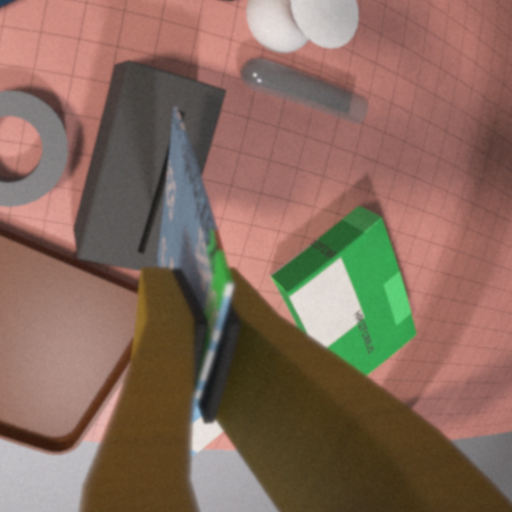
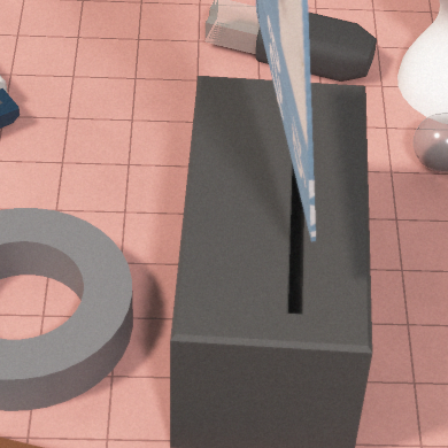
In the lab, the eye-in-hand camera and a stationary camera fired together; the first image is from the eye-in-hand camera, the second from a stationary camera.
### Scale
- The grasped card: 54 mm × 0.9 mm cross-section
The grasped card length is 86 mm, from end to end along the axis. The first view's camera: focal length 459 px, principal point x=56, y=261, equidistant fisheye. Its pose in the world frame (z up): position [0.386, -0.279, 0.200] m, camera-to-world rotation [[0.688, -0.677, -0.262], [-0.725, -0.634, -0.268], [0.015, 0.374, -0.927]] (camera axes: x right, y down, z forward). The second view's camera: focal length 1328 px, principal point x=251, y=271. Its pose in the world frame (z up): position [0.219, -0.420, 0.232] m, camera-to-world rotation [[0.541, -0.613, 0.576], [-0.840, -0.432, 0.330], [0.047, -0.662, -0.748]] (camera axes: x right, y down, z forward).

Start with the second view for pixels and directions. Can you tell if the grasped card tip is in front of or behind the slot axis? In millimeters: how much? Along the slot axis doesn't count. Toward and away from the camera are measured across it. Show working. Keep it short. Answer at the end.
The second view: tip at x=284, y=122, slot at x=297, y=208
The first view: tip at x=167, y=185, slot at x=161, y=183
Let g be the gap along the axis, d the offset away from the second view's camera, and s the offset to the right in the second view
s ≈ -4.2 mm
In the second view it looks 16.4 mm out along the axis: 0.7 g + 0.71 d + 0.01 s = 16.4
In the first view it looks -0.8 mm across the axis (down is positive): -0.91 d - 0.42 s = -0.8
Solving: g = 20.6 mm, d = 2.8 mm
Answer: 2.8 mm behind
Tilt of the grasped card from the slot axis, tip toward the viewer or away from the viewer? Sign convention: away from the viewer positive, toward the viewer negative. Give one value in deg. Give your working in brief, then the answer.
If it were straight, the grasped card would be seen about 48° from end-on
It's seen about 33° from end-on
Its rear end leans 48 - 33 = 15° toward the viewer, so its tip points away from the viewer
Answer: 15
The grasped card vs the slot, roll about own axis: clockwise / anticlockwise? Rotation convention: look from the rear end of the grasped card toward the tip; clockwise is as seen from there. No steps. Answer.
anticlockwise
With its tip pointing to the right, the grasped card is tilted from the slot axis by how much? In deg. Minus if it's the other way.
5
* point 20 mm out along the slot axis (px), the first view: x=175, y=197
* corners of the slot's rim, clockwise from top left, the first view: x=178, y=110, x=185, y=112, x=144, y=253, x=137, y=252
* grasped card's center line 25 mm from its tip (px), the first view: x=173, y=225
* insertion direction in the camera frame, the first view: [-0.02, -0.37, 0.93]
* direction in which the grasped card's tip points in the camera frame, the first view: [0.14, -0.58, 0.80]
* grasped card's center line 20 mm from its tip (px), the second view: x=280, y=61
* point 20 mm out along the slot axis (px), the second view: x=305, y=136
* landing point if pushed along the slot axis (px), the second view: x=278, y=196
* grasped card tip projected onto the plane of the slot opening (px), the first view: x=153, y=173
